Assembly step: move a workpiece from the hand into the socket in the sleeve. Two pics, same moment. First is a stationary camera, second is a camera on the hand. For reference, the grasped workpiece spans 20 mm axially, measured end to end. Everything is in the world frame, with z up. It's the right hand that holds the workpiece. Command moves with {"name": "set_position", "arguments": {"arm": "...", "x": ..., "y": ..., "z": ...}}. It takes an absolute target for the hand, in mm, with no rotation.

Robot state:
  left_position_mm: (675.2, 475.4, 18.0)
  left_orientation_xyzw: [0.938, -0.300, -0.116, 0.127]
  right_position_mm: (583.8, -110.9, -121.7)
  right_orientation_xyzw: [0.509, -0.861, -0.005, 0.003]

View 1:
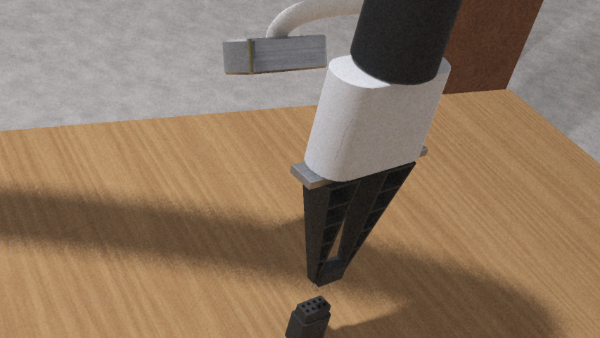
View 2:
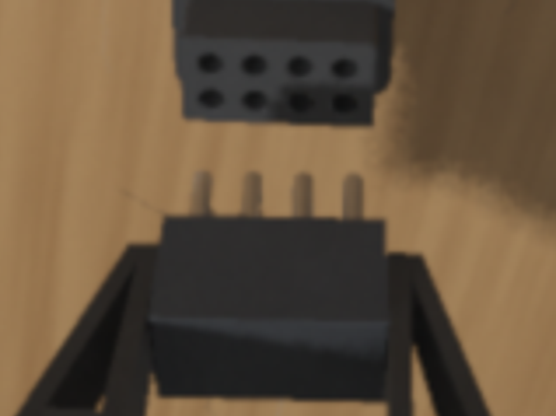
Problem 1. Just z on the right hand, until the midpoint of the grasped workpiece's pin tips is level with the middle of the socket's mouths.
{"name": "set_position", "arguments": {"arm": "right", "x": 583.8, "y": -110.9, "z": -139.7}}
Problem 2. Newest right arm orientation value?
[0.509, -0.861, -0.005, 0.003]
